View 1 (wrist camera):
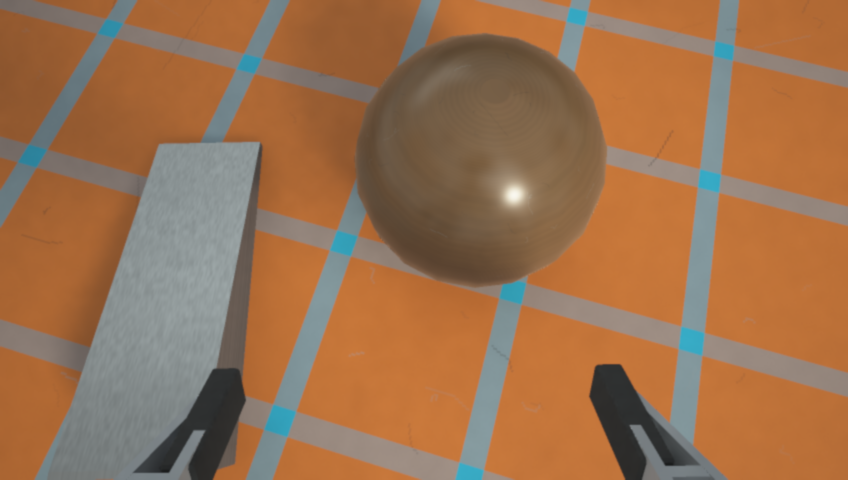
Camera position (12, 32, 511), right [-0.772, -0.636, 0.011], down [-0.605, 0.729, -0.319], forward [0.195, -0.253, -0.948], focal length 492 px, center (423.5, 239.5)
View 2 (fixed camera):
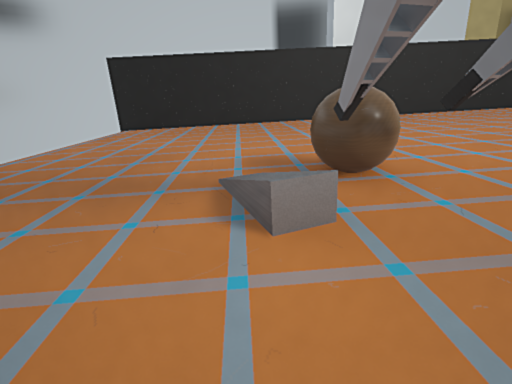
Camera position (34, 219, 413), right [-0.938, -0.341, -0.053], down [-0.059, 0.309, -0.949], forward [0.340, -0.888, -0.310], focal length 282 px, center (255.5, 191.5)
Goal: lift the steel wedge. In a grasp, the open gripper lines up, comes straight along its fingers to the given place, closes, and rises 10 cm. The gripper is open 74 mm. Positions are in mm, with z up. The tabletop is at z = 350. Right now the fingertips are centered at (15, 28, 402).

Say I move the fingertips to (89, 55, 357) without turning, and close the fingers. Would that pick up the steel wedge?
Yes.

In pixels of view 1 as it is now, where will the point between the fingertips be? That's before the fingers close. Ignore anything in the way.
(183, 302)

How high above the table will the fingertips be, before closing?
7 mm
